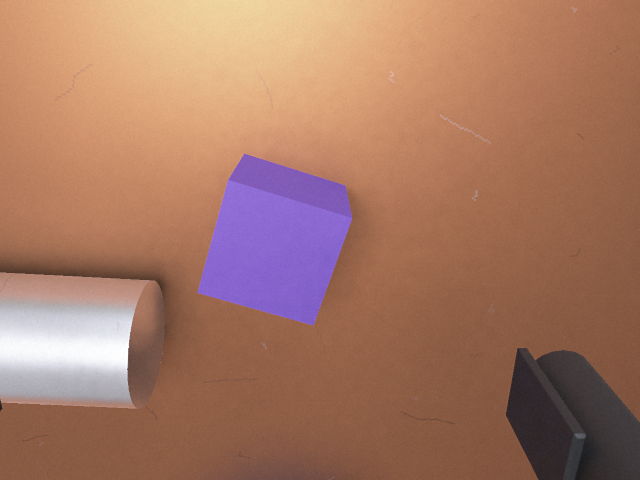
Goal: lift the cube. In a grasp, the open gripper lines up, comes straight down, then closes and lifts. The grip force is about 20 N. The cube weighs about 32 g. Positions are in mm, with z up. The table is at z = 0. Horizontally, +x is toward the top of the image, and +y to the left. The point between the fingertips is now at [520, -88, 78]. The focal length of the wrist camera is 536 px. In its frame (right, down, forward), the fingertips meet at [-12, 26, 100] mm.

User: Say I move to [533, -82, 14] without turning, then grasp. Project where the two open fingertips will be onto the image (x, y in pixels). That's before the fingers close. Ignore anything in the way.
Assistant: [90, 208] and [420, 214]

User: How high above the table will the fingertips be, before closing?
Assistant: 14 mm

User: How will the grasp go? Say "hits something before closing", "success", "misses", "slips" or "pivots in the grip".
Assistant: success
